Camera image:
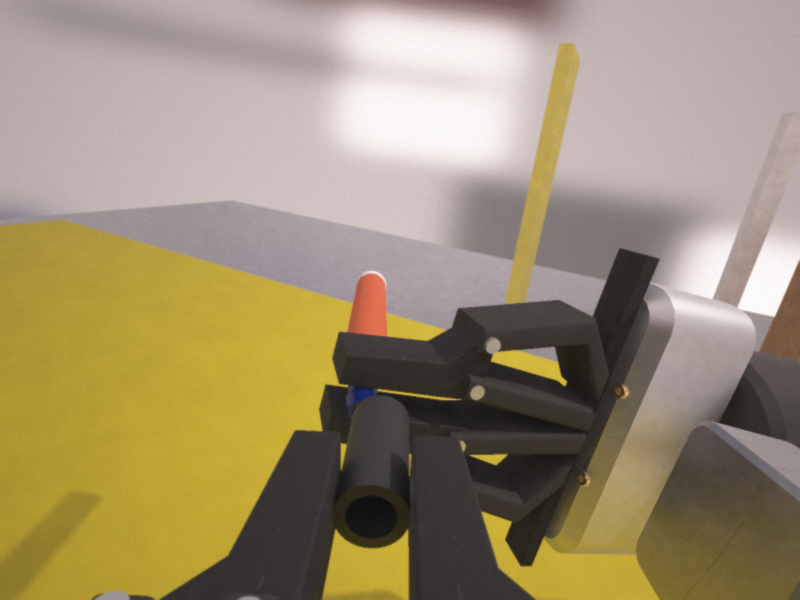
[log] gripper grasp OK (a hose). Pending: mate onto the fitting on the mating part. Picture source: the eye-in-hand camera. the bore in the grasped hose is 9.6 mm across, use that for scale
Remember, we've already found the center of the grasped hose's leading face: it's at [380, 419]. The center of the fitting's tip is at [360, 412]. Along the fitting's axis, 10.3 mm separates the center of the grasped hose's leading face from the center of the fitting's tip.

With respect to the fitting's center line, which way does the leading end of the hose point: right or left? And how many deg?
Right, 2.9°
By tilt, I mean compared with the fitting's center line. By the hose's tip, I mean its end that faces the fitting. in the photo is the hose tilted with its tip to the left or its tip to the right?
right
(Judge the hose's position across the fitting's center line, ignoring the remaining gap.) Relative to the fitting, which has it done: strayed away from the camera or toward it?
toward
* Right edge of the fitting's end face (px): [373, 412]
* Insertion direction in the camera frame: [-0.04, -0.29, 0.96]
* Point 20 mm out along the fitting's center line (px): [356, 458]
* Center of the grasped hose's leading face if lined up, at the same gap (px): [358, 433]
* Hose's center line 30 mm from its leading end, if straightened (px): [380, 508]
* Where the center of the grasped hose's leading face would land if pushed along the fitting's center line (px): [380, 399]
